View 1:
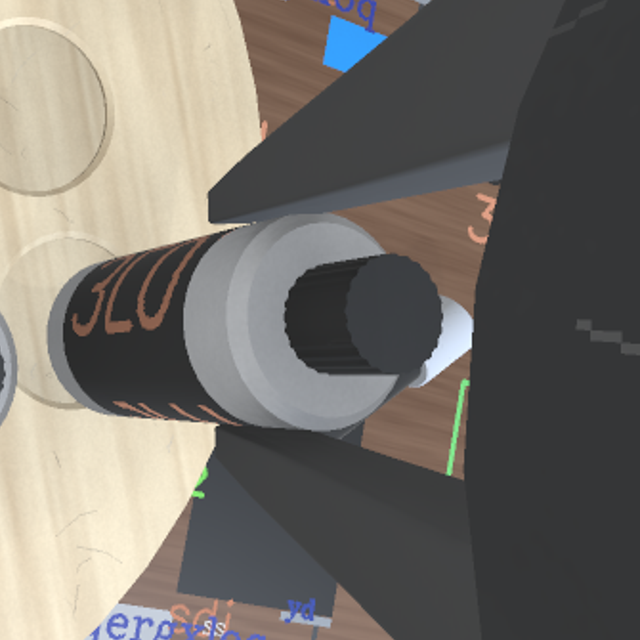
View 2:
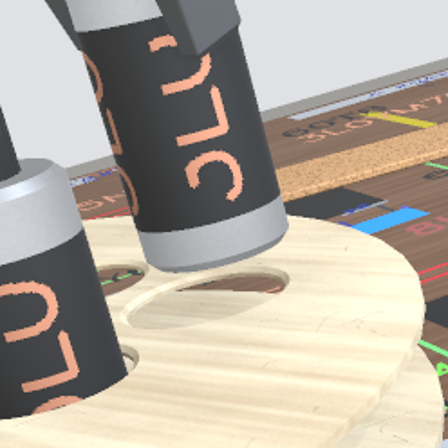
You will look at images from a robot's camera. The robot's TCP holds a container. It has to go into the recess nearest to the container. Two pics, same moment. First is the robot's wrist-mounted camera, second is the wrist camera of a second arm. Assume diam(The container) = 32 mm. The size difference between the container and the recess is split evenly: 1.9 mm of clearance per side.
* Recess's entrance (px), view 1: x=73, y=320
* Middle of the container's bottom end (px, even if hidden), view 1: x=113, y=338
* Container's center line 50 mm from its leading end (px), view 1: x=269, y=324
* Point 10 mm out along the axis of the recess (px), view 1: x=95, y=319
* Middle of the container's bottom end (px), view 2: x=220, y=251
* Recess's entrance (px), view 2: x=205, y=296
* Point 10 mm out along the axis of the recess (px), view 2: x=193, y=253
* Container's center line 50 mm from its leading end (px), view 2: x=153, y=16
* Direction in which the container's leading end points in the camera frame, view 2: [0.21, 0.88, 0.43]
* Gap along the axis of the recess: 0.0094 m
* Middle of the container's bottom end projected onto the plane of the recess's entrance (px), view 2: x=230, y=291
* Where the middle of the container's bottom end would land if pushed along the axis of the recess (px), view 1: x=91, y=338
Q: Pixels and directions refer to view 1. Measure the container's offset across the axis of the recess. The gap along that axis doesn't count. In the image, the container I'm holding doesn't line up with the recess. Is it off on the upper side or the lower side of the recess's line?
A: lower
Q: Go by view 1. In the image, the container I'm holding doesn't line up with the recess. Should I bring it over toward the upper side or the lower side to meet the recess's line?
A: upper
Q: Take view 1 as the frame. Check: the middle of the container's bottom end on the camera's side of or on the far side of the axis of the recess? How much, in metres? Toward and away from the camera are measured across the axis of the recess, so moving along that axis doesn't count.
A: Far side, 0.0043 m
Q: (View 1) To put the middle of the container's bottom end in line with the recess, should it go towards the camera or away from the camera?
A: Towards
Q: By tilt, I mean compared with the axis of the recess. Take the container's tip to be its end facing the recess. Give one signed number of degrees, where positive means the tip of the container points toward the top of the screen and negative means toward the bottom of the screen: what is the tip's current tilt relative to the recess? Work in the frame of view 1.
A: -2
